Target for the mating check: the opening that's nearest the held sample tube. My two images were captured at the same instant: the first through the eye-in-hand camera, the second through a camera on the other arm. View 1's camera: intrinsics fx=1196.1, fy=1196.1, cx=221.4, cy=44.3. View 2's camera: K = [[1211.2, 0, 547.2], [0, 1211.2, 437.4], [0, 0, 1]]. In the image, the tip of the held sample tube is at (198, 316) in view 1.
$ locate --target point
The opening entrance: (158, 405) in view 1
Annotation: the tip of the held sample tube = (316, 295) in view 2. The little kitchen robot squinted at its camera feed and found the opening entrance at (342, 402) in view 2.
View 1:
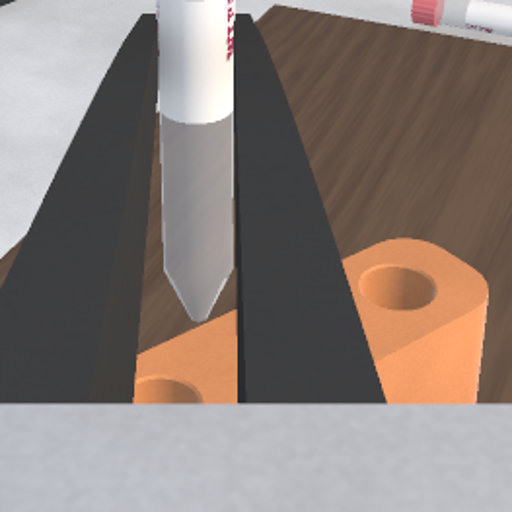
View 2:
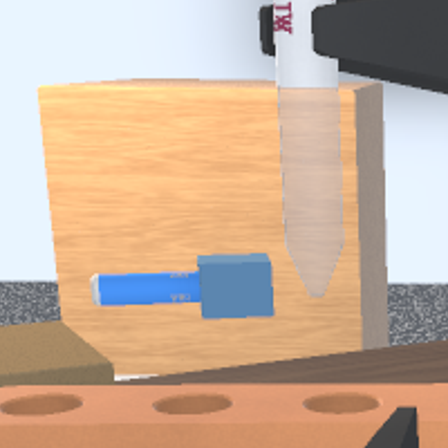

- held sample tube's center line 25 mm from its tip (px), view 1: (197, 190)
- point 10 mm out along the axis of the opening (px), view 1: (157, 360)
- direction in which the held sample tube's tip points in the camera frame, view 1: [0.00, 0.91, 0.42]
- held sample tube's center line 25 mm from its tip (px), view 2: (311, 168)
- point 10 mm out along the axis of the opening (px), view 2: (341, 354)
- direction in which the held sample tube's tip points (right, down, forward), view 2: [-0.02, 0.95, 0.30]
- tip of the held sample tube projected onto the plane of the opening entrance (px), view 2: (320, 395)
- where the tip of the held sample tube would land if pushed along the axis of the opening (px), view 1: (199, 411)

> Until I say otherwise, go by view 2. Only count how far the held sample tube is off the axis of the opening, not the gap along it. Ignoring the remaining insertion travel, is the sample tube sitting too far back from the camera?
Yes.

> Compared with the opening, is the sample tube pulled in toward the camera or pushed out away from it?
Pushed out

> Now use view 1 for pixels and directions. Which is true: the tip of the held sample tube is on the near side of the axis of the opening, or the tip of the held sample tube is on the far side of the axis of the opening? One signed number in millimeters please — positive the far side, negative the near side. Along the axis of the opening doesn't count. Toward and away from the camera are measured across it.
-2
